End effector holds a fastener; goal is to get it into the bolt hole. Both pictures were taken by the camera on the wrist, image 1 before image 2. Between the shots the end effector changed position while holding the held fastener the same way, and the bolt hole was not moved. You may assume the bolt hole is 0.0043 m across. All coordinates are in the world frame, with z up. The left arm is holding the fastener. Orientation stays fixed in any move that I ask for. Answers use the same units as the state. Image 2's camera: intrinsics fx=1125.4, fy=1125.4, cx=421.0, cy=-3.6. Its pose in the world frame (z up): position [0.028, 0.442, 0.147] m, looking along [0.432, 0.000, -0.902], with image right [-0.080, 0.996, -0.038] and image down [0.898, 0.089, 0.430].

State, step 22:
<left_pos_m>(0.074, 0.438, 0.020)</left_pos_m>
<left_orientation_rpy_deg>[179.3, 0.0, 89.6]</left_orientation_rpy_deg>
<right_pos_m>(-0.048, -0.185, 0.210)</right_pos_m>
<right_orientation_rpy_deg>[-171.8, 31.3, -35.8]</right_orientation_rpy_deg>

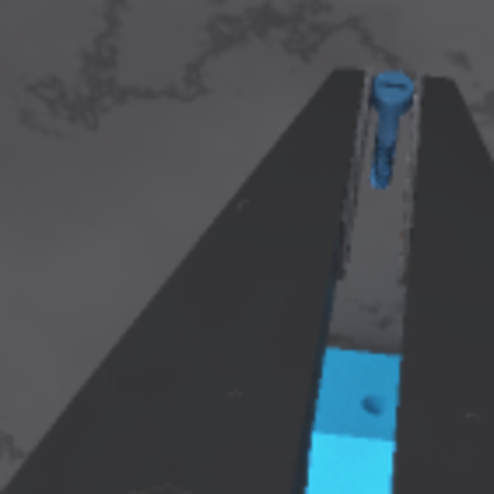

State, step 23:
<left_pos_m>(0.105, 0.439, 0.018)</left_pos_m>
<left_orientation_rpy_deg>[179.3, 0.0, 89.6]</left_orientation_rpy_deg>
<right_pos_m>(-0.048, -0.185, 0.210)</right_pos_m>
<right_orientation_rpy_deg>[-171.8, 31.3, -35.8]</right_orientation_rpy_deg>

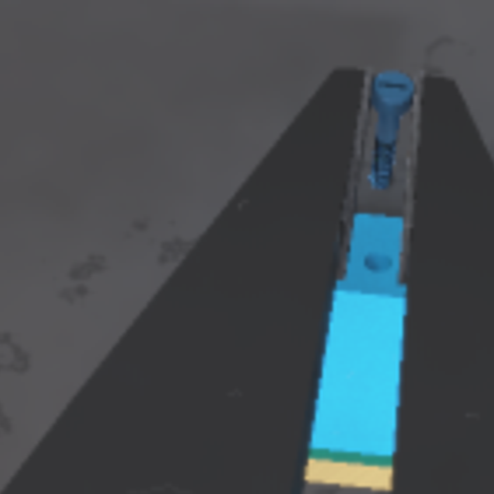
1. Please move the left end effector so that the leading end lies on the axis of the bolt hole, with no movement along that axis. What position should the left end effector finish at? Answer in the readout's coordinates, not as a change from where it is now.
(0.105, 0.440, 0.016)
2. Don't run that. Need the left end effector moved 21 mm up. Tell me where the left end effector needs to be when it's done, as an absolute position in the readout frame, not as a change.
(0.105, 0.439, 0.039)
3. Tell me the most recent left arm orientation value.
[179.3, 0.0, 89.6]
